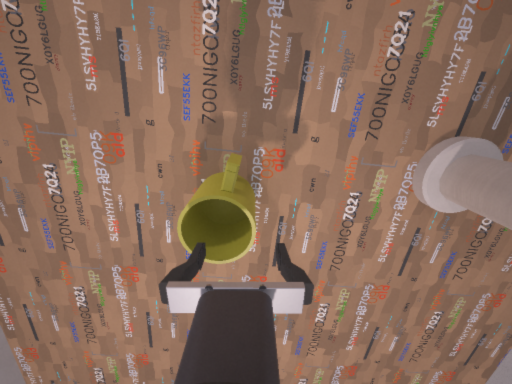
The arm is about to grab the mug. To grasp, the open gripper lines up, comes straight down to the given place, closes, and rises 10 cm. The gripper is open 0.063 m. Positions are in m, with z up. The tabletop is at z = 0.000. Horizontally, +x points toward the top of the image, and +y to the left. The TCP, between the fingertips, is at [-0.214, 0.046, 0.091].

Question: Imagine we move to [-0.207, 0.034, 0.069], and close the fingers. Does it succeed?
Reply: Yes

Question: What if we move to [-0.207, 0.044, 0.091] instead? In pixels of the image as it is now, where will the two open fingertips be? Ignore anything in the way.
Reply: [207, 241] and [278, 242]

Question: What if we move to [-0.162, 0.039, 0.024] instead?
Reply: [220, 171] and [277, 172]
